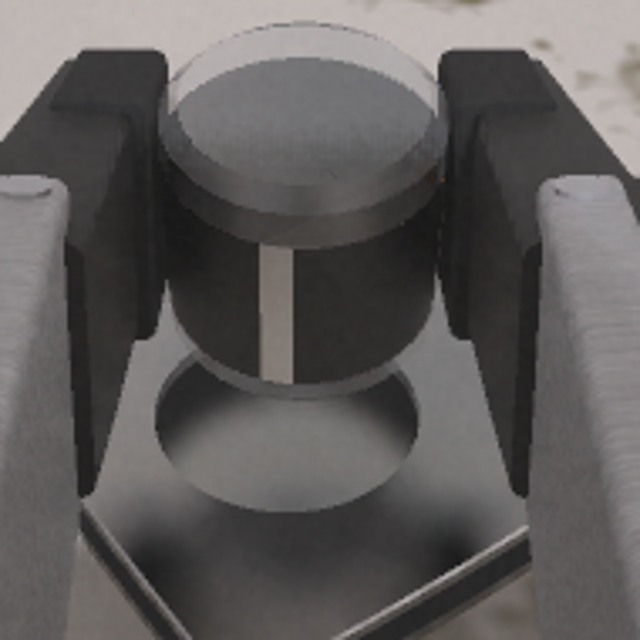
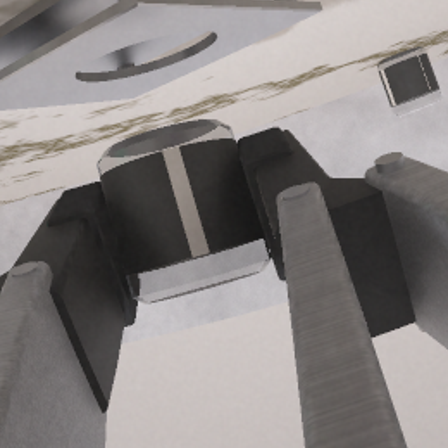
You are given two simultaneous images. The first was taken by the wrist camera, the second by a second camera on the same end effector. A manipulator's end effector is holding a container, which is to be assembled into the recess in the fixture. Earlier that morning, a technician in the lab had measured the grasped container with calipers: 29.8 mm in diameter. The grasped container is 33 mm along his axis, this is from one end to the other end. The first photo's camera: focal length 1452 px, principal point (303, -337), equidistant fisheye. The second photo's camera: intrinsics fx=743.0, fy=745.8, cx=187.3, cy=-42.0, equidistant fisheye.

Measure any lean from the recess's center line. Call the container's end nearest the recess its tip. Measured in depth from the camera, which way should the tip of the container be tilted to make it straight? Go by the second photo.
Toward the camera

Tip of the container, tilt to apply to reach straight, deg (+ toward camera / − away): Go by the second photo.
4.8°

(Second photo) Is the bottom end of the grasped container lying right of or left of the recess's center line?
left

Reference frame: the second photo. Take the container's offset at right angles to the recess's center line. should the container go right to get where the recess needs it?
yes
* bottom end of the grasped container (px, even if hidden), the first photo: (301, 311)
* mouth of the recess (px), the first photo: (286, 412)
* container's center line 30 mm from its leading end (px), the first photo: (304, 119)
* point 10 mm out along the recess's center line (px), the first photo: (286, 357)
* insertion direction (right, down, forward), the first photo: [0.00, 0.95, 0.31]
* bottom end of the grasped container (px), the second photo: (162, 139)
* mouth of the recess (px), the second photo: (146, 58)
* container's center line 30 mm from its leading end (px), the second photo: (201, 275)
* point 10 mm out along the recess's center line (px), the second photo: (159, 101)
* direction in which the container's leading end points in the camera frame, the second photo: [-0.27, -0.88, 0.39]
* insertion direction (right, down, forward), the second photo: [-0.29, -0.90, 0.31]
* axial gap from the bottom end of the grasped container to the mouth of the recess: 18 mm
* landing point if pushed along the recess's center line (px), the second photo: (138, 60)
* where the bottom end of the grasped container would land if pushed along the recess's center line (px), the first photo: (302, 412)
